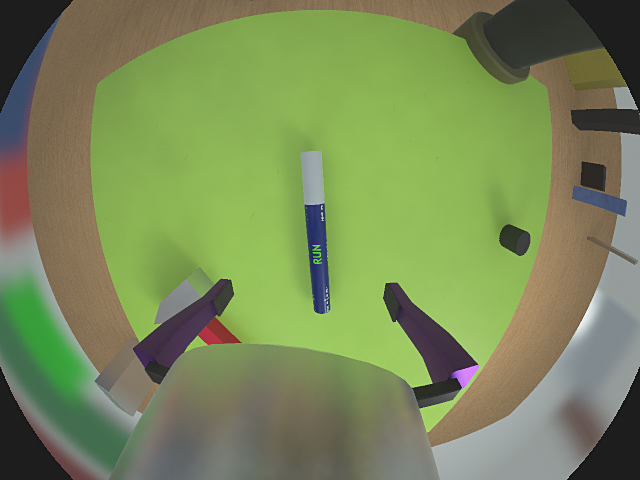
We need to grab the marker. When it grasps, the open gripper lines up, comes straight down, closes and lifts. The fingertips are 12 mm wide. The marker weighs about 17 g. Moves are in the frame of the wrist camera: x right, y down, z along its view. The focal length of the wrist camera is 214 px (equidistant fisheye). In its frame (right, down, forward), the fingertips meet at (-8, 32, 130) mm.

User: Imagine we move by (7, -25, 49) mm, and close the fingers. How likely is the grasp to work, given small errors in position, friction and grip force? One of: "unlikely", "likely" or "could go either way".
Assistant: likely
